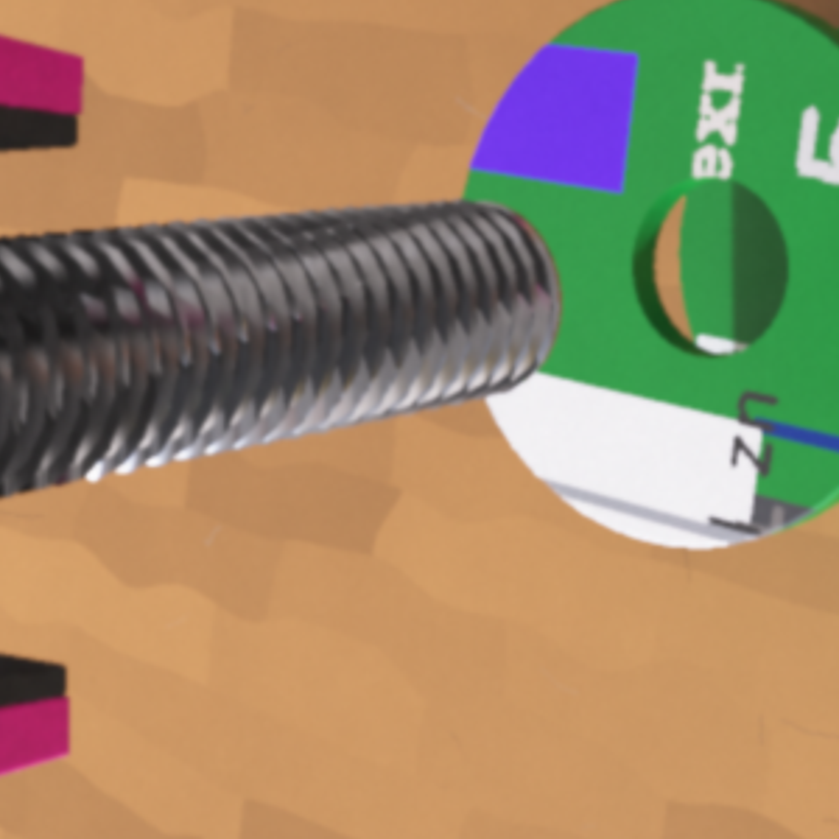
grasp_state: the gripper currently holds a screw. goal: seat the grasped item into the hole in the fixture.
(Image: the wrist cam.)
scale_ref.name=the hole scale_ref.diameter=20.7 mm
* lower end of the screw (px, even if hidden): (486, 296)
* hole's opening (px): (708, 267)
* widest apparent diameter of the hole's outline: 181 px
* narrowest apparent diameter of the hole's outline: 156 px
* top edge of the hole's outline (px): (702, 176)
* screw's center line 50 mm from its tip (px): (102, 351)
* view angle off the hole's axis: 31°
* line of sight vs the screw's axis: 38°
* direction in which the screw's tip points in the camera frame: [0.61, -0.11, 0.79]
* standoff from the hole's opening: 0.038 m
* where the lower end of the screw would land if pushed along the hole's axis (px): (686, 283)
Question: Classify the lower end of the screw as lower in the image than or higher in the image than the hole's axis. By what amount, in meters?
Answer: lower, 0.002 m
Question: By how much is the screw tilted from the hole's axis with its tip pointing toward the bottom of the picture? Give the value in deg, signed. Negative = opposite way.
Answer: -3
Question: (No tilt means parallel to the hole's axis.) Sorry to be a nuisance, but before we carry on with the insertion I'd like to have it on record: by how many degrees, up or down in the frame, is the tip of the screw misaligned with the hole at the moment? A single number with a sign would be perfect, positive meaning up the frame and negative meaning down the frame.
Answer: +3°
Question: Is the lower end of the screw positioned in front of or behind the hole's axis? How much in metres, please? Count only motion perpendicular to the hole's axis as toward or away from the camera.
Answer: behind, 0.003 m
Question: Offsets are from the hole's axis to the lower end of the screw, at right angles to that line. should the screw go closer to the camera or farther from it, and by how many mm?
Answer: closer to the camera, 3 mm
